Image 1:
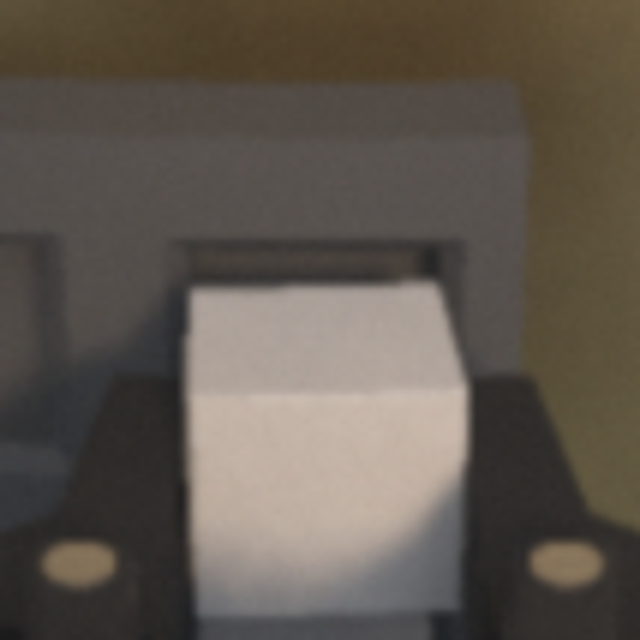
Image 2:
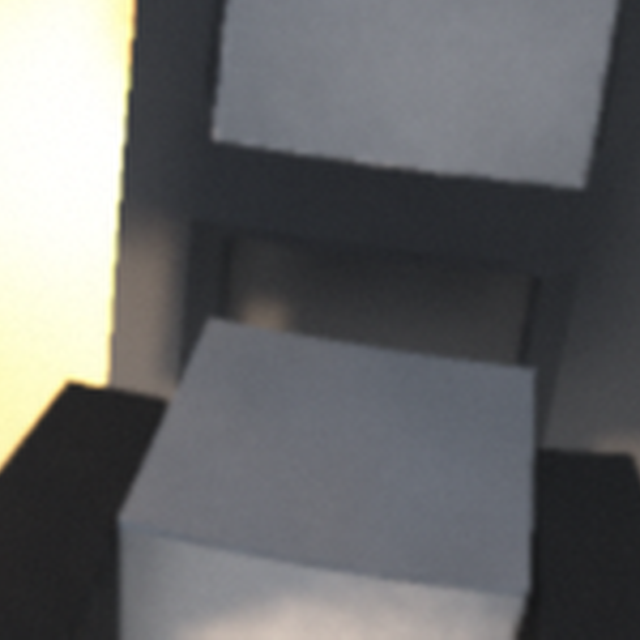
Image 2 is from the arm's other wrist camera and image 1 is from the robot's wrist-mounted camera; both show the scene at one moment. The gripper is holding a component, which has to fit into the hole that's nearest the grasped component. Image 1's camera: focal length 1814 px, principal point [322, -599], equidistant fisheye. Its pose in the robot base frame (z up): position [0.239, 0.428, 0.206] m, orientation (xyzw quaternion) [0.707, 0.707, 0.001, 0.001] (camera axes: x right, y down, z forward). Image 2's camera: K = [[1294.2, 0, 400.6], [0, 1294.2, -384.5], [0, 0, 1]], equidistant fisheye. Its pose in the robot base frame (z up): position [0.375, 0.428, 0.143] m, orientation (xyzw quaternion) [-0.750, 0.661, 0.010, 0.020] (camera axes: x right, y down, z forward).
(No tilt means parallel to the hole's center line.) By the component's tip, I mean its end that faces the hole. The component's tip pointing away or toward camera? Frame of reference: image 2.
toward

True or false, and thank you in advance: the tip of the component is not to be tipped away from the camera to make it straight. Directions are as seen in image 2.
False

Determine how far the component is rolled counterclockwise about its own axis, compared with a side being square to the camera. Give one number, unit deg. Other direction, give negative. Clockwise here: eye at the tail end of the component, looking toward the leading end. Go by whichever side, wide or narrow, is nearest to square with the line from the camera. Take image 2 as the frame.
+2.9

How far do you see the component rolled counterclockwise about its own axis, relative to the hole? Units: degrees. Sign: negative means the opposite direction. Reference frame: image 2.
0.0

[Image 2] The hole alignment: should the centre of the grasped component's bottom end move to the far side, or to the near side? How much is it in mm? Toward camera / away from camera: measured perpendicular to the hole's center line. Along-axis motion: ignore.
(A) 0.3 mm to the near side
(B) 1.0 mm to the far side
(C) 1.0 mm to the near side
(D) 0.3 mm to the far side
C

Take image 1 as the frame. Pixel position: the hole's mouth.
[314, 366]

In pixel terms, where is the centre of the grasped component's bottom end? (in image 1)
[314, 391]

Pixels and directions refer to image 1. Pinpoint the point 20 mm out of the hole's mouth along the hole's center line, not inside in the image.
[313, 492]

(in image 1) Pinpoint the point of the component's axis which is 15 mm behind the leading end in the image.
[324, 477]

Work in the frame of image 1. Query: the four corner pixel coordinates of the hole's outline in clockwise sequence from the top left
[187, 259], [441, 259], [436, 463], [193, 463]

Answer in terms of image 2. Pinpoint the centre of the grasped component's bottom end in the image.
[354, 462]

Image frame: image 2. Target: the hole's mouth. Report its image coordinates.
[362, 403]

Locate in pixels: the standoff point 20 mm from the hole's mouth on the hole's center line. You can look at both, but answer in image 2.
[337, 589]

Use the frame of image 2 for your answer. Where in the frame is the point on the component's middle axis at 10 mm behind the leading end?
[331, 563]

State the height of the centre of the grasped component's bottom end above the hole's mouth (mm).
5.9

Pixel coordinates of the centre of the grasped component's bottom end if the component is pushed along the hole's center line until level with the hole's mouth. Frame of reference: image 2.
[360, 414]

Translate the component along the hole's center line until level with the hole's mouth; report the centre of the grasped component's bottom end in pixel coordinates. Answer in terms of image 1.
[315, 357]

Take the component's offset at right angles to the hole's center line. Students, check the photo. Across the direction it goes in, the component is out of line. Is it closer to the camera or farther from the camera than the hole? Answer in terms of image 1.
Closer

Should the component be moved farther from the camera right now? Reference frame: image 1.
Yes

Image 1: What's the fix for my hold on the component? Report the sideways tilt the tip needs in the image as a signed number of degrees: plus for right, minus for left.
3.0°

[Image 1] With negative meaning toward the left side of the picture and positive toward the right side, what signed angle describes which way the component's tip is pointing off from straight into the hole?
-3.0°

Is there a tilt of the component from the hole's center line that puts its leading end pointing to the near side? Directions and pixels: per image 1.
no

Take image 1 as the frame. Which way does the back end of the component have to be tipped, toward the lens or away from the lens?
Away from the lens
